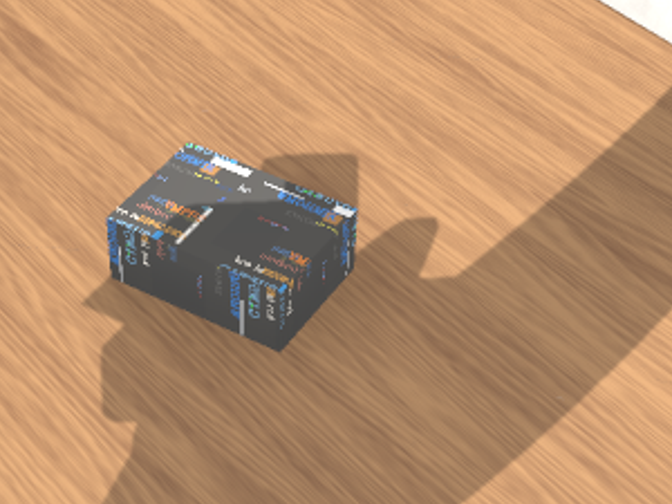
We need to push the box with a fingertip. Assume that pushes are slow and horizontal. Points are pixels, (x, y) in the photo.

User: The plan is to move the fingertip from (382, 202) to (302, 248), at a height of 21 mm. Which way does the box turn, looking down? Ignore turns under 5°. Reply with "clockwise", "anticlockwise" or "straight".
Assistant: clockwise
